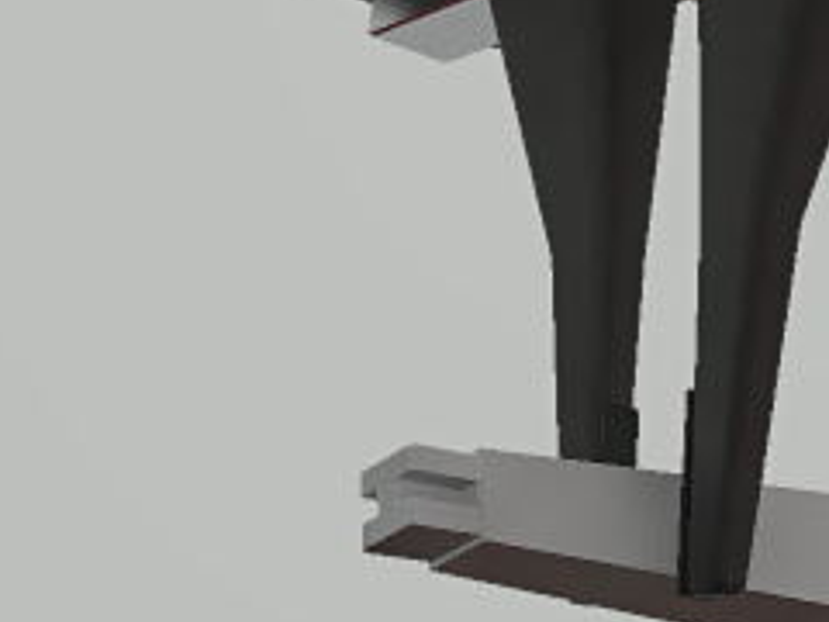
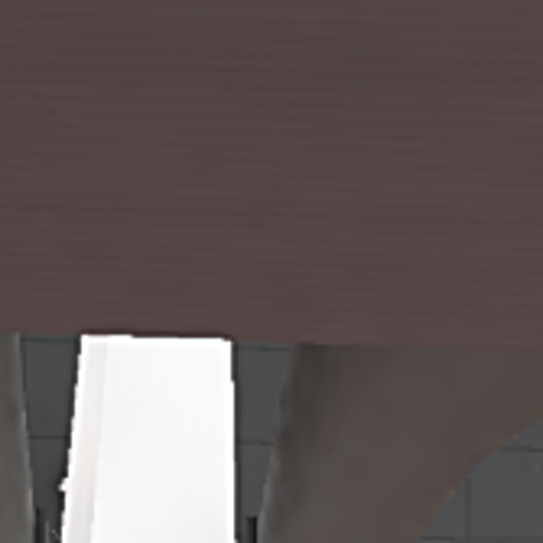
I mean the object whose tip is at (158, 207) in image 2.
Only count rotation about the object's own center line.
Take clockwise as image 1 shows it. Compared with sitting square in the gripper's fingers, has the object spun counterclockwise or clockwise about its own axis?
Counterclockwise
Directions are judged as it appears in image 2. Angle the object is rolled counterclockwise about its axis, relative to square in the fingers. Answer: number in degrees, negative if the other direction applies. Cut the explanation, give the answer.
-15
